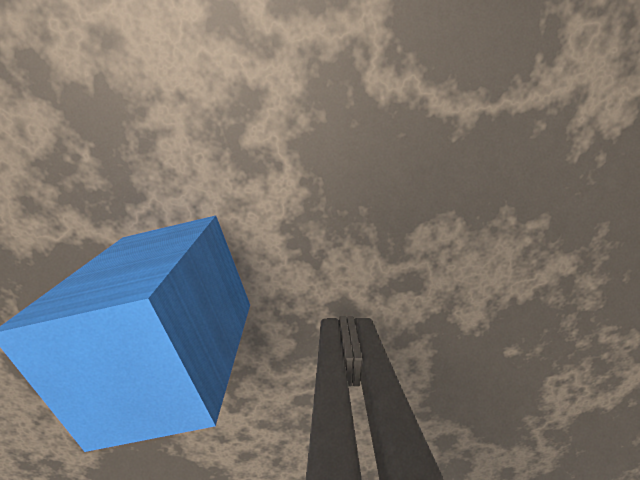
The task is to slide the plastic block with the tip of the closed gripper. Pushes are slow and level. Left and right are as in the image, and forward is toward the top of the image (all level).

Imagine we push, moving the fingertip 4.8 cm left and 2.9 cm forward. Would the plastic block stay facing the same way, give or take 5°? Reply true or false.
false
